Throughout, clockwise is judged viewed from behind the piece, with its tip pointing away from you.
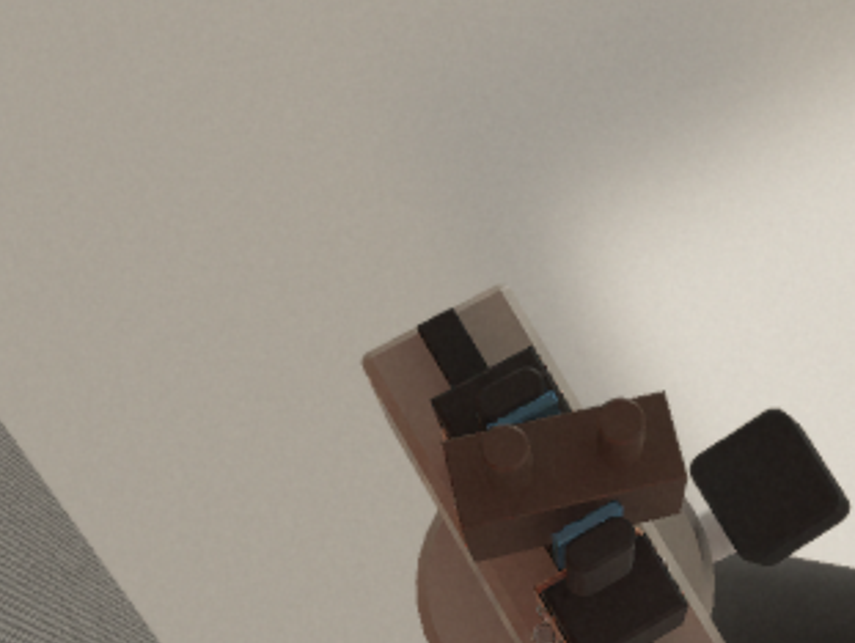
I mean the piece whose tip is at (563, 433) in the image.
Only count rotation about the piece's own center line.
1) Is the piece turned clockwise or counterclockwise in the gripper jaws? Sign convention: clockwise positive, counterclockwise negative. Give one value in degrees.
-16
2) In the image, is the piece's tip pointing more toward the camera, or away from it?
Toward
